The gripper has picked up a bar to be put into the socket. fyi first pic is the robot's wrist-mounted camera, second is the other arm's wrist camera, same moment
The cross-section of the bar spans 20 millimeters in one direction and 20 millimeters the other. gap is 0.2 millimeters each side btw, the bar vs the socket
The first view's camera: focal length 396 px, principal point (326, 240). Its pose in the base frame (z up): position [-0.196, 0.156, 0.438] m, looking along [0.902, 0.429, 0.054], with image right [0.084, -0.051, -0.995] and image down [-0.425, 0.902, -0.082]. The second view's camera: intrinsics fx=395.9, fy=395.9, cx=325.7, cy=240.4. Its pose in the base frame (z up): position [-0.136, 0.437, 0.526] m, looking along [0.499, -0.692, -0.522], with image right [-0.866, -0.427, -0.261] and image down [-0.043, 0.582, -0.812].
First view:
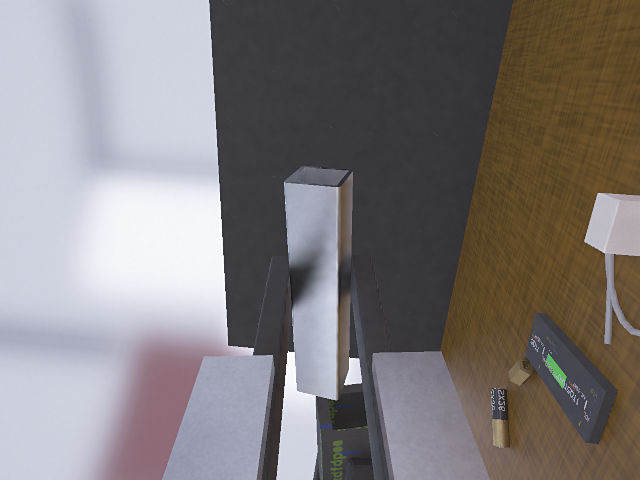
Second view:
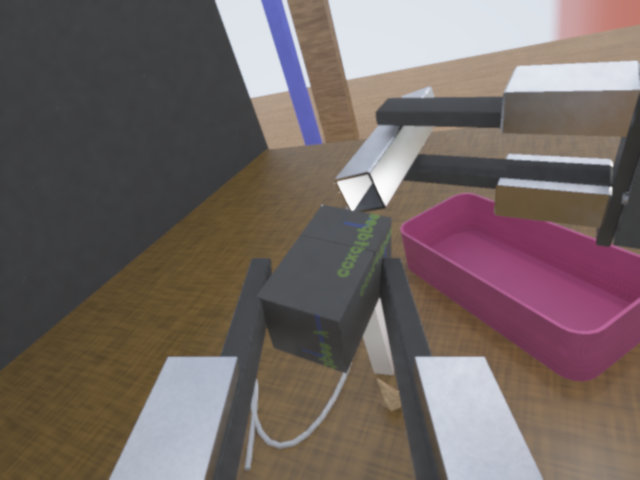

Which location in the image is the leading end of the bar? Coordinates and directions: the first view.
(323, 379)
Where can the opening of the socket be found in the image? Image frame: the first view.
(351, 409)
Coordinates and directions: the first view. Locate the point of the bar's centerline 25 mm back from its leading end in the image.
(322, 337)
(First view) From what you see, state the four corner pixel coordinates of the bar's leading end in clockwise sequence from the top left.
(309, 359), (349, 368), (338, 401), (295, 391)
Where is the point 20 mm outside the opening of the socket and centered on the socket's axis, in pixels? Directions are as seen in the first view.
(351, 377)
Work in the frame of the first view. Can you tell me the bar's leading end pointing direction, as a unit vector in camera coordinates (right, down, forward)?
[0.01, 0.89, 0.46]
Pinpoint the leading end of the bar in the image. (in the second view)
(359, 193)
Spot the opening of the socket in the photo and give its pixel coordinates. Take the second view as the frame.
(357, 238)
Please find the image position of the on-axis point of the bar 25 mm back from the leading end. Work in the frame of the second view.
(379, 166)
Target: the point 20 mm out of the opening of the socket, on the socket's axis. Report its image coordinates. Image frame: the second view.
(372, 212)
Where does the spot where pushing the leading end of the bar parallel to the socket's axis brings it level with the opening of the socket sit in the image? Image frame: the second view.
(346, 215)
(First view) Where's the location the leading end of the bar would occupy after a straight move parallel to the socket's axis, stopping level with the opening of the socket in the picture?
(324, 404)
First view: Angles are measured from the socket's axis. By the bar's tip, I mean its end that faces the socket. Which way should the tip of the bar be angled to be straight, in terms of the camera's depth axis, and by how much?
Toward the camera, 2°
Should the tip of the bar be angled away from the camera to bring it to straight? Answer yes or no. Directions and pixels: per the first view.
no
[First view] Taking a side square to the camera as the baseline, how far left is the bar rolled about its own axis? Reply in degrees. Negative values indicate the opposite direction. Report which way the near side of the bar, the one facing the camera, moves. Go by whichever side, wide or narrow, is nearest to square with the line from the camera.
18
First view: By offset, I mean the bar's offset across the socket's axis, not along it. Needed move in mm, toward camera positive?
3 mm
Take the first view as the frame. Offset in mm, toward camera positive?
-3 mm
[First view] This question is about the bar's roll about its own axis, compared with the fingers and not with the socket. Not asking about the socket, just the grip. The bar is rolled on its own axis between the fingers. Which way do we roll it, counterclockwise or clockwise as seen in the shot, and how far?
Counterclockwise, 18°
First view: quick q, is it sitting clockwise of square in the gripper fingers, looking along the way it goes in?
yes
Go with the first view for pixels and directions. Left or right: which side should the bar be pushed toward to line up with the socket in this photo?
right
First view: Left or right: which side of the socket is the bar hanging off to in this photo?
left
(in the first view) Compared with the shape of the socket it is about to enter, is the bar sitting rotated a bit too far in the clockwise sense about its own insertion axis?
Yes
